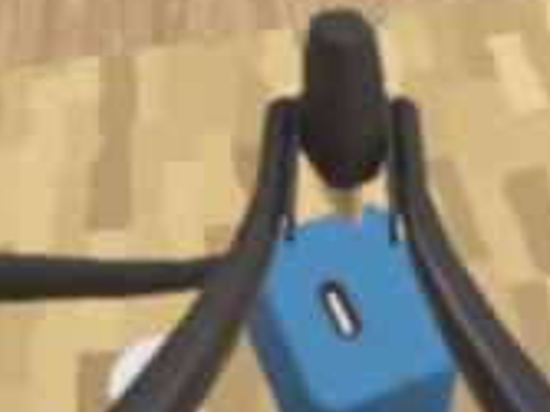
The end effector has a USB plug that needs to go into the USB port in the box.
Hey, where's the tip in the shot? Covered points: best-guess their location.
(341, 207)
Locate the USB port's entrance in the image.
(339, 308)
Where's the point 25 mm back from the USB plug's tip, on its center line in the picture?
(343, 39)
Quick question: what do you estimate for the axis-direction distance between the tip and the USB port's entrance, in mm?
24.3 mm
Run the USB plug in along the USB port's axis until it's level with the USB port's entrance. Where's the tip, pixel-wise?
(332, 324)
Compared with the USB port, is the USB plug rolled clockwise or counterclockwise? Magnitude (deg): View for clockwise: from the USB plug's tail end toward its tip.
counterclockwise, 1°
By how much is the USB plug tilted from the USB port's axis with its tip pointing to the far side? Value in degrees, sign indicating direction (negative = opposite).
-11
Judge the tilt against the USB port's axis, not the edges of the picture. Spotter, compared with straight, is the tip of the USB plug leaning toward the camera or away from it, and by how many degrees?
Toward the camera, 11°
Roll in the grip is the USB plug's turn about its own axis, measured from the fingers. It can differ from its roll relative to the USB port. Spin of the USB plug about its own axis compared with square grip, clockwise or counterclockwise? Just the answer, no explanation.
counterclockwise
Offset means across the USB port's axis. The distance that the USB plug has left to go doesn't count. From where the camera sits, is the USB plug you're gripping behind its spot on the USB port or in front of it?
In front
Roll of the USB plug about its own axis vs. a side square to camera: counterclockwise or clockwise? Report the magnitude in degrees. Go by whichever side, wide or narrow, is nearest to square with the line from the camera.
counterclockwise, 26°
